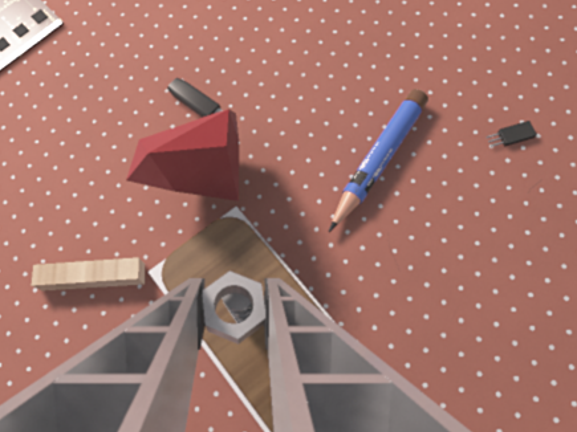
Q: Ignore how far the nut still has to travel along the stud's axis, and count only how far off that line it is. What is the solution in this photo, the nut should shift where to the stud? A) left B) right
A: B
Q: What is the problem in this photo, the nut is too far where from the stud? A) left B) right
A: A
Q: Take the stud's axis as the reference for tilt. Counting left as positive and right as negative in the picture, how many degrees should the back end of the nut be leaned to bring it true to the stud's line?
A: 6°
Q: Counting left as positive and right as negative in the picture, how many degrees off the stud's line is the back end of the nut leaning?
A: -6°
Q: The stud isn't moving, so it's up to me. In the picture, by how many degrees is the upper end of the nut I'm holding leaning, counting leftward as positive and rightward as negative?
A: -6°
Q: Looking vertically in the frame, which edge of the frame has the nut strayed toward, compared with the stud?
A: The bottom edge
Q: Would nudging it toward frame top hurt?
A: No
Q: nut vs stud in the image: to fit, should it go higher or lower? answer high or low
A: high
